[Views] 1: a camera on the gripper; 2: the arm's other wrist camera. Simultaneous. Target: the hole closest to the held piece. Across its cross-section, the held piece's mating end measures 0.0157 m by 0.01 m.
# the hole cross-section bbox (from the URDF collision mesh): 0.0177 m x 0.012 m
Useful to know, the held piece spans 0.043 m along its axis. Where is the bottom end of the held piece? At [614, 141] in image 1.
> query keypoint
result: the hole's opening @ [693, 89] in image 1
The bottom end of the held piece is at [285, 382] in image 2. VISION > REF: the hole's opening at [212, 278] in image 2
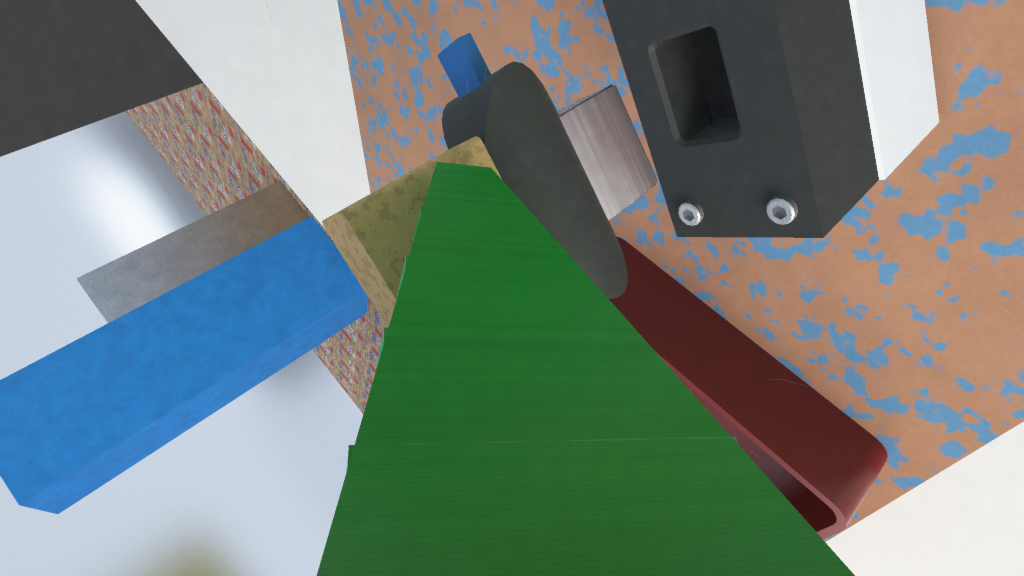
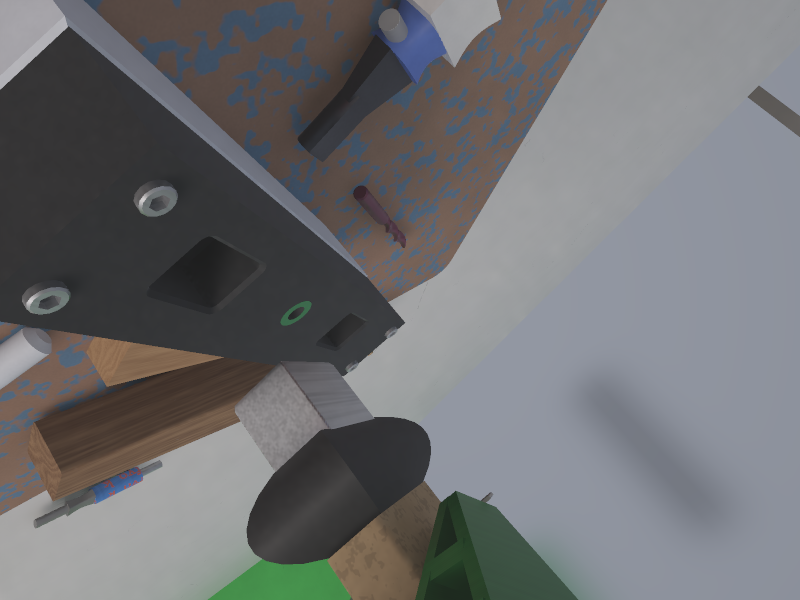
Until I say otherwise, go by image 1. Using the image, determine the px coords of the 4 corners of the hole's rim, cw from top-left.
[650, 46], [711, 26], [739, 134], [679, 143]
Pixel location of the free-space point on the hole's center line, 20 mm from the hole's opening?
[619, 137]
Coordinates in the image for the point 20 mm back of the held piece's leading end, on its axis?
[520, 204]
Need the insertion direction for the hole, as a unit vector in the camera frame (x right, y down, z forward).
[0.71, -0.52, 0.47]
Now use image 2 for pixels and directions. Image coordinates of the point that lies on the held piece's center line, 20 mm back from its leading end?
[365, 493]
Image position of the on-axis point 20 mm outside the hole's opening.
[281, 374]
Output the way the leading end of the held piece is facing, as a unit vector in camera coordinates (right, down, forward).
[-0.62, -0.72, 0.30]
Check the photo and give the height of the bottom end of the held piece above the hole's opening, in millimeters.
21.5 mm
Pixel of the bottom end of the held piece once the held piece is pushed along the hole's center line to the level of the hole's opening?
[210, 279]
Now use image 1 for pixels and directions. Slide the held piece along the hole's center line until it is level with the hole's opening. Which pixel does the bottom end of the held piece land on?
[695, 90]
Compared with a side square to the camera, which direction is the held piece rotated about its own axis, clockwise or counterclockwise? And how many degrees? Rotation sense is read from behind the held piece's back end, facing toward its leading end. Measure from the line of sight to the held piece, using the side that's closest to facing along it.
Clockwise, 10.7 degrees
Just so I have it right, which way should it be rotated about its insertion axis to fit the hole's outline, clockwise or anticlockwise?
Clockwise
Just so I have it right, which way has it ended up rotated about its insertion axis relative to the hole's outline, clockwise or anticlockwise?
Anticlockwise
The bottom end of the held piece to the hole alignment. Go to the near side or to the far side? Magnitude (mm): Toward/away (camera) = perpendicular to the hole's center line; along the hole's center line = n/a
Far side, 0.2 mm
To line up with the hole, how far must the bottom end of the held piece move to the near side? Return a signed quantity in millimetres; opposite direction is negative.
-0.2
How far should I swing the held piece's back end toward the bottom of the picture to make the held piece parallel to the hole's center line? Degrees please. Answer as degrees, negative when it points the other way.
-0.9
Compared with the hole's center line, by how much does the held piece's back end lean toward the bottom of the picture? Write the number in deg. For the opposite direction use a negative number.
0.9
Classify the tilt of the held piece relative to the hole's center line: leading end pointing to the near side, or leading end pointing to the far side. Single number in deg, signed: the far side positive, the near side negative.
-0.8
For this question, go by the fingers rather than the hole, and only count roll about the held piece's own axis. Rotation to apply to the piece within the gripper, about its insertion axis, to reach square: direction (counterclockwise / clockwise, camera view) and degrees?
counterclockwise, 27.5°
